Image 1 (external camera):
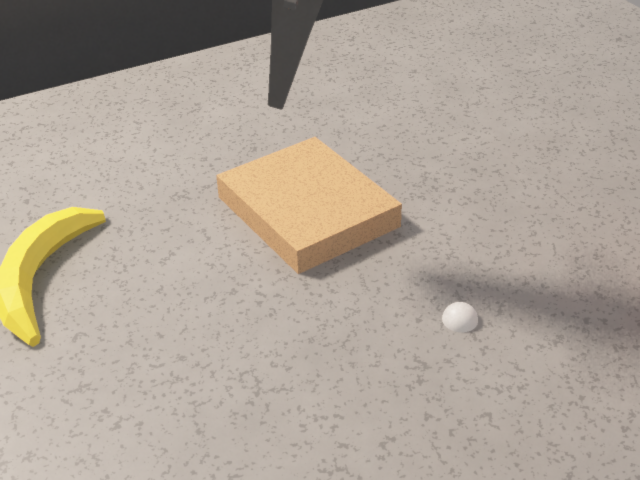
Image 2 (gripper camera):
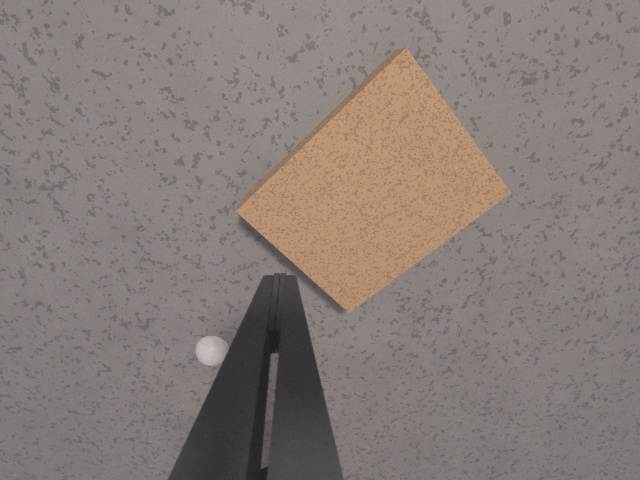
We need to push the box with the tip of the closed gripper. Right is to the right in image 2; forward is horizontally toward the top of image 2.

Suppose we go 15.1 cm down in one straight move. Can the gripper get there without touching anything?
No.
